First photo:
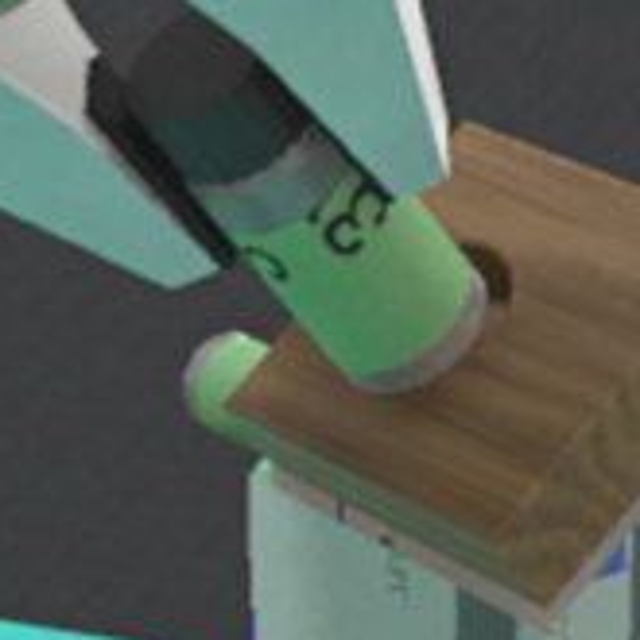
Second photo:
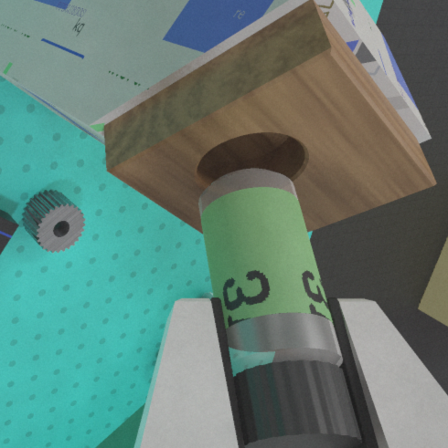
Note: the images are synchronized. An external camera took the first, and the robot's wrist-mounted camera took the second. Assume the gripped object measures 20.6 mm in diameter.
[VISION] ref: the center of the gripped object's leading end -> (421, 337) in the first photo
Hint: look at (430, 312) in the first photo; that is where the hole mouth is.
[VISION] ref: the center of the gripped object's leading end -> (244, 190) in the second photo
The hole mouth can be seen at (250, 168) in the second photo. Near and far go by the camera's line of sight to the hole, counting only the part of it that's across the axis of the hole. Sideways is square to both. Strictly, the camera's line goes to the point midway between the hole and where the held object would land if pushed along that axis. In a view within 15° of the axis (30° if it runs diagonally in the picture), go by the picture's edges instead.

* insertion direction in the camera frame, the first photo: [0.53, 0.61, 0.58]
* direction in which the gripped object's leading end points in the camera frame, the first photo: [0.53, 0.61, 0.58]
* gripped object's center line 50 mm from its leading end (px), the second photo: (294, 420)
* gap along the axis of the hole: 2 mm
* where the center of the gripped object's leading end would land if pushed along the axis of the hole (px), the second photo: (242, 183)
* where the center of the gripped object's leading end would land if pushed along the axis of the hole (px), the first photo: (429, 346)
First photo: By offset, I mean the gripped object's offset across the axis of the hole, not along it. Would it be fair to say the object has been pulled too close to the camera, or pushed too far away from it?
pulled
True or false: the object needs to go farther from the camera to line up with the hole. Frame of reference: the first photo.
True
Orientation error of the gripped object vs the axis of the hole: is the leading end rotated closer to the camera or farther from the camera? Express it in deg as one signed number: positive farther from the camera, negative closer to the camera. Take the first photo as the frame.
0
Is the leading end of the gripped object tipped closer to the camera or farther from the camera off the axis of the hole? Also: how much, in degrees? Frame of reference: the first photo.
0°
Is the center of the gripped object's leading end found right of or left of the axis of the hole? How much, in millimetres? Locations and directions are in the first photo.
left, 3 mm
